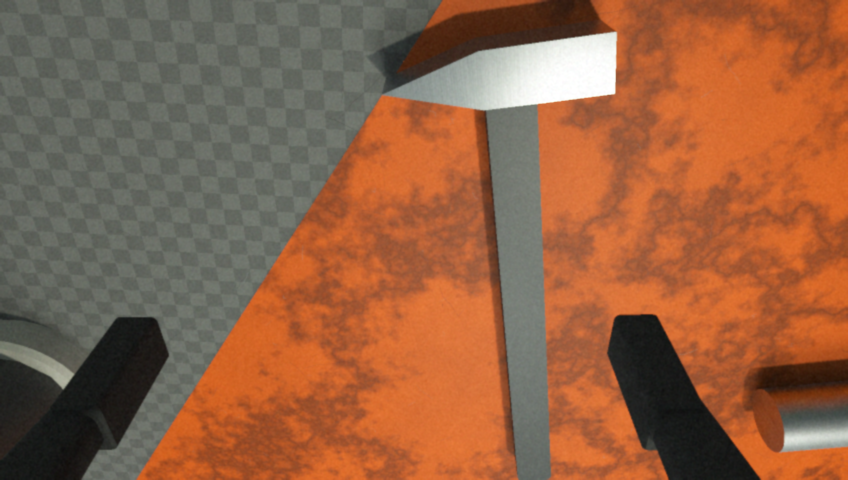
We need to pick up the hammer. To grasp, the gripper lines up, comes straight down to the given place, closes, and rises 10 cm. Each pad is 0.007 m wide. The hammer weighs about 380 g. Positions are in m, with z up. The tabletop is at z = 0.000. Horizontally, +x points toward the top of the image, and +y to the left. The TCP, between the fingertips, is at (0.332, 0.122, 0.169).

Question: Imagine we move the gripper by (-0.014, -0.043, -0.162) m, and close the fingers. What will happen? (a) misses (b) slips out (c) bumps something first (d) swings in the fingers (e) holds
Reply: e

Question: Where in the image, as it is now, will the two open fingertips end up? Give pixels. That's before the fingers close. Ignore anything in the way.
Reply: (416, 116) and (604, 113)

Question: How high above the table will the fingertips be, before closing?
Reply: 0.007 m
